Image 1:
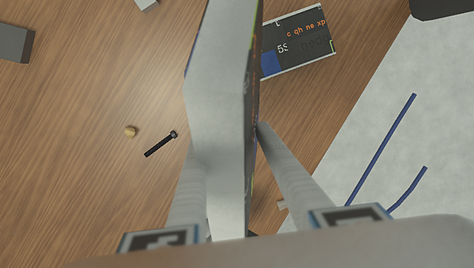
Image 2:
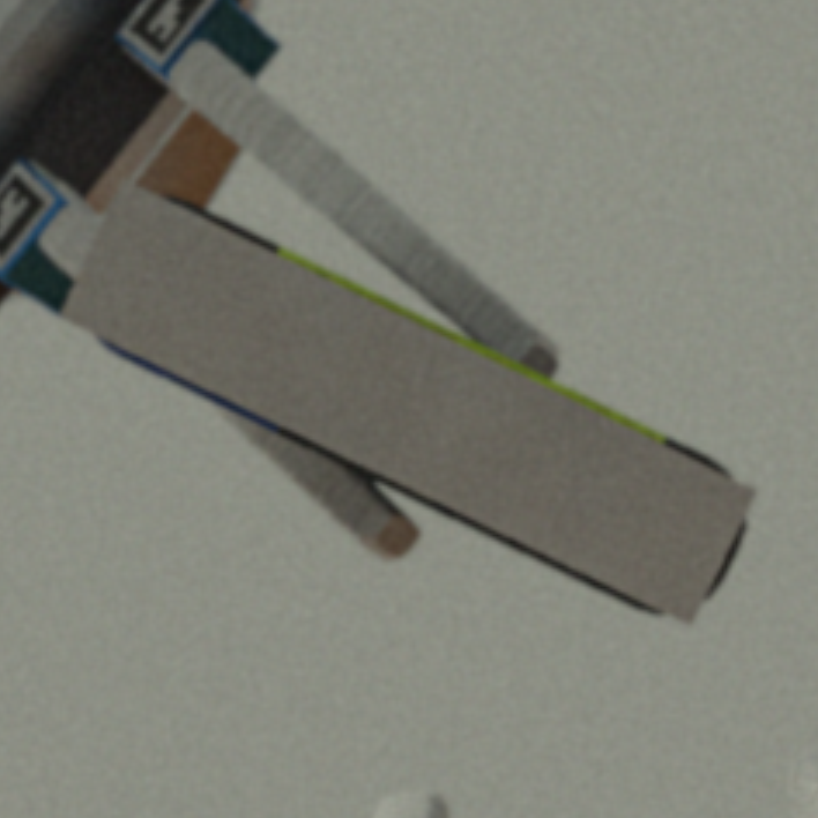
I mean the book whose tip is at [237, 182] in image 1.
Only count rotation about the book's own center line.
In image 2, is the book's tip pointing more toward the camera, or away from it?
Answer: toward

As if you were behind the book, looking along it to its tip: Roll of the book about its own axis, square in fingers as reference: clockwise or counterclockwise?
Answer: clockwise

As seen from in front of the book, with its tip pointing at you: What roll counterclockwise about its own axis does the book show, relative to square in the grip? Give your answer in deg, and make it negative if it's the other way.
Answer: 14

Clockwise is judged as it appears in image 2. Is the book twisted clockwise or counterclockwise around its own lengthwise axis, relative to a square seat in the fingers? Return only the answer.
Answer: counterclockwise

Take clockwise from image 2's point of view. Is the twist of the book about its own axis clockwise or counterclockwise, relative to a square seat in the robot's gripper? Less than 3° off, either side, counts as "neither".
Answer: counterclockwise
